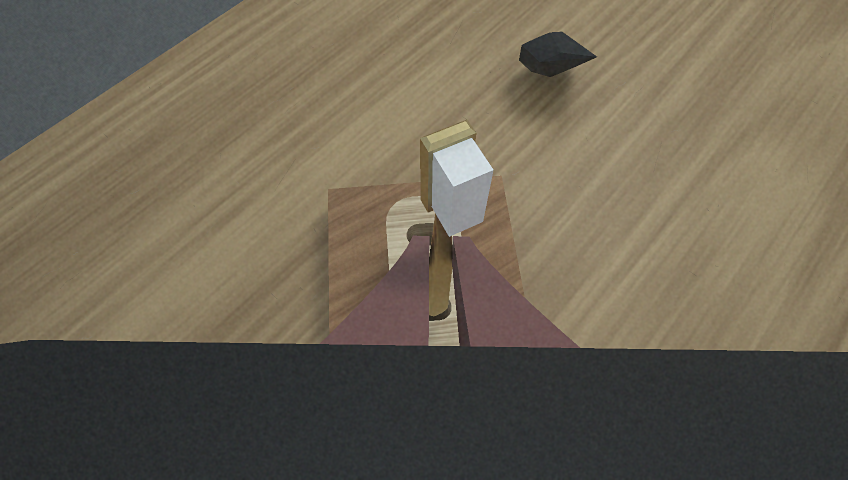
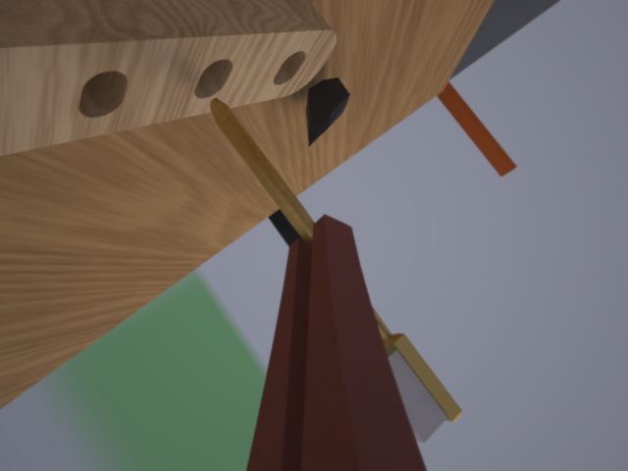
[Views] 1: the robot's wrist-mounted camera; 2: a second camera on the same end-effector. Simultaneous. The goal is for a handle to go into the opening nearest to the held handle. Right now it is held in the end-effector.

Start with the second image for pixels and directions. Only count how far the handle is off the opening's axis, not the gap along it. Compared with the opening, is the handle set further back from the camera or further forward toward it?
Further forward

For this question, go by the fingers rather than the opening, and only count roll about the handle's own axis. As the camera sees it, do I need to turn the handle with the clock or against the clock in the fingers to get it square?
with

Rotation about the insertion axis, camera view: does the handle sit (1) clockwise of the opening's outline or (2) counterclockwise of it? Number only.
2

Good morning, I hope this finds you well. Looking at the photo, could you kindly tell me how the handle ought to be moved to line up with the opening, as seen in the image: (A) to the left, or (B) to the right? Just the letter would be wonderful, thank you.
B

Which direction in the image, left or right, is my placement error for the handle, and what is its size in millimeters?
Left, 4.1 mm
